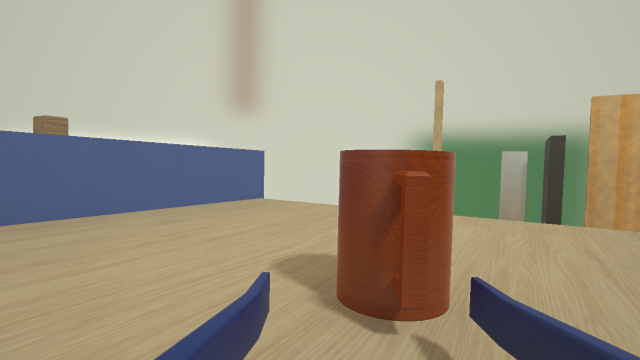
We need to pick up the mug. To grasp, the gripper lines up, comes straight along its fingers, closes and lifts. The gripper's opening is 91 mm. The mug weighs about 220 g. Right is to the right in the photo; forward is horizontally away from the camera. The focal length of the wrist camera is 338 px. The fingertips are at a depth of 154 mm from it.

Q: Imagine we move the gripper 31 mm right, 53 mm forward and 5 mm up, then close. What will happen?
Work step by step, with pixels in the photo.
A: Open fingertips: (333, 253) and (482, 256)
Their height above the table: 35 mm
Way in: clear.
The fingers overlap it by 41 mm from their tips.
Width at the pads: 53 mm
Once gripped, the pads press on it head-on.
Weight: about 220 g
Center of mass: (394, 236)
The pads can hold that.
Answer: It's held firmly, and lifts cleanly.
